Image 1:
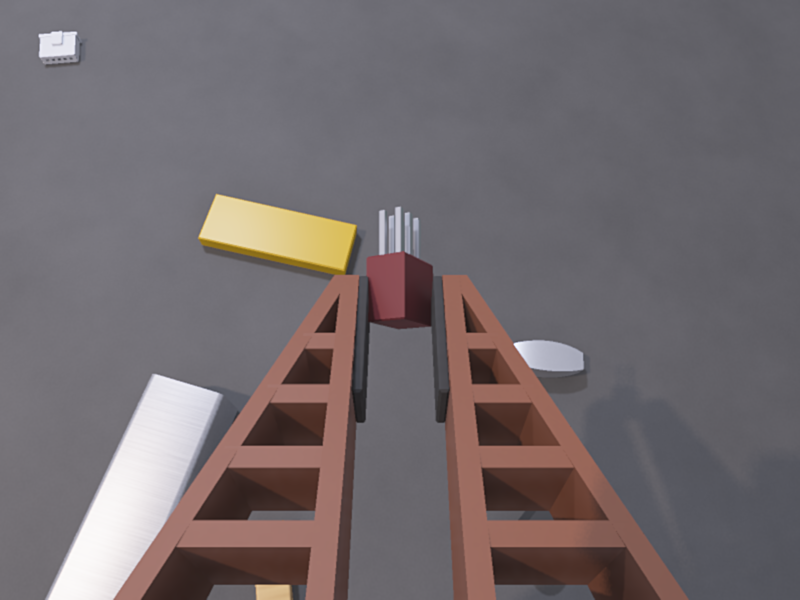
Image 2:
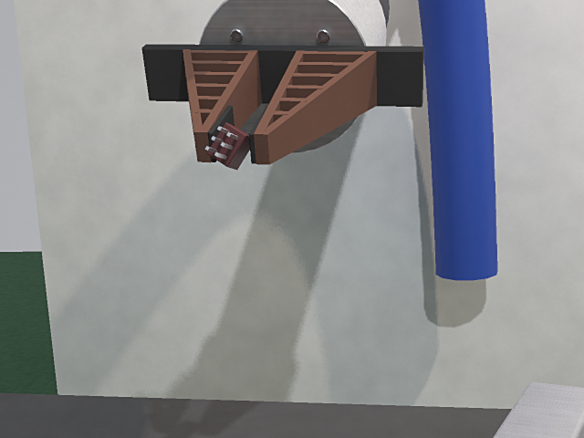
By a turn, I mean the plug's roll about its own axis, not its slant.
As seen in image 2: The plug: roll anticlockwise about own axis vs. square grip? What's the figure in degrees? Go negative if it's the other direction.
-29.5

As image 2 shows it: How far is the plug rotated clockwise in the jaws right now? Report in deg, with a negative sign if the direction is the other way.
29.5

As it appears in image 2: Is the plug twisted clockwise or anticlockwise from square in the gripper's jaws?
Clockwise
